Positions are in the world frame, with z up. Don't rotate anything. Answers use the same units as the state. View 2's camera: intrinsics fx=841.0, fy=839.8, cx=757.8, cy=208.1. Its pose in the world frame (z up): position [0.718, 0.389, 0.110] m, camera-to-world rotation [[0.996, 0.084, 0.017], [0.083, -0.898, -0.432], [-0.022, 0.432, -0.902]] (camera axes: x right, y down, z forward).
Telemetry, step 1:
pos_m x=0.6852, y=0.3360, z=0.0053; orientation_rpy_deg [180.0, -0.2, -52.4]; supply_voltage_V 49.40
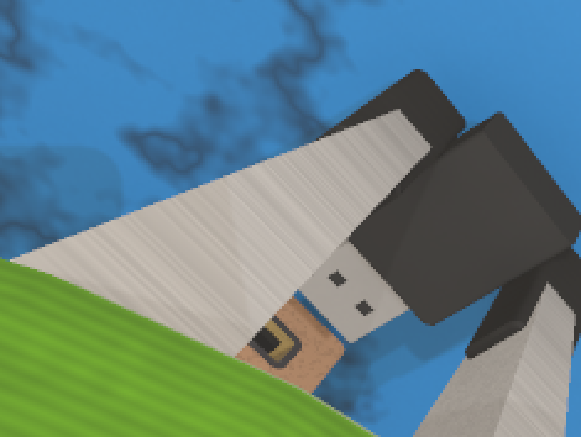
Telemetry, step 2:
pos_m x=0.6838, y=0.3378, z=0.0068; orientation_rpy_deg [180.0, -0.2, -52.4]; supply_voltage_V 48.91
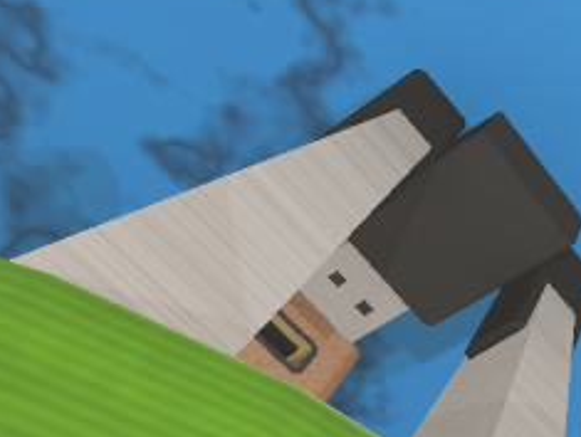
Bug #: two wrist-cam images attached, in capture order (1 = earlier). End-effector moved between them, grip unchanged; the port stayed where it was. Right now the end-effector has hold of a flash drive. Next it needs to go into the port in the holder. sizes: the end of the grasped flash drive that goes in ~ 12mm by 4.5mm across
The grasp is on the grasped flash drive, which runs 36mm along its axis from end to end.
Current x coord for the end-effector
0.6838 m

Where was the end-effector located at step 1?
x=0.6852, y=0.3360, z=0.0053
